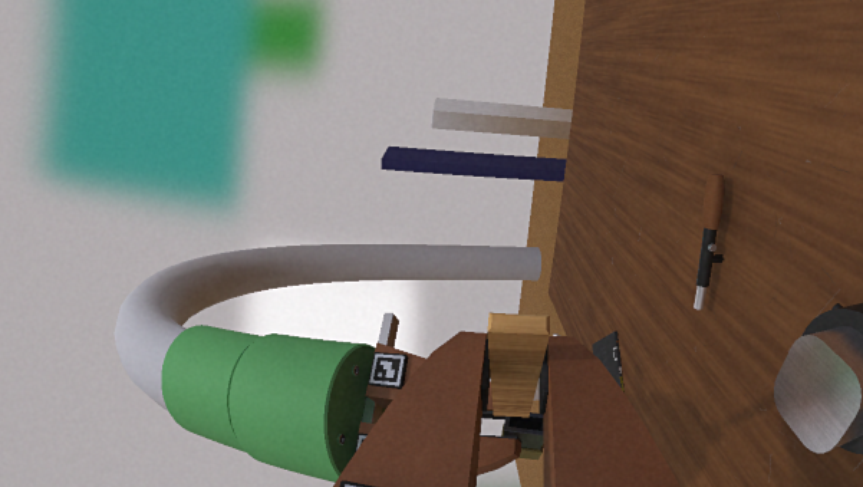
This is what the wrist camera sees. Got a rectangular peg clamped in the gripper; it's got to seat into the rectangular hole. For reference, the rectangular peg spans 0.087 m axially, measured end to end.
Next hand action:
Turn the rectangular peg 6° clockwise, as seen from its rear end. Shift the rectangular peg 6.6 mm right and 0.8 mm down in the image. Then guide it straight in.
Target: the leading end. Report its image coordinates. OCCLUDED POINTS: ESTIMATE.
(511, 411)
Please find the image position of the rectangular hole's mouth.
(526, 422)
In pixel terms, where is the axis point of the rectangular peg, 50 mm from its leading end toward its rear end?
(514, 373)
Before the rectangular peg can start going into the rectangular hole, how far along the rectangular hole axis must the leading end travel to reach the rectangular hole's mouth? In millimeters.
Can't tell exactly when looking along the axis: roughly 4 to 25 mm. A side view would help.
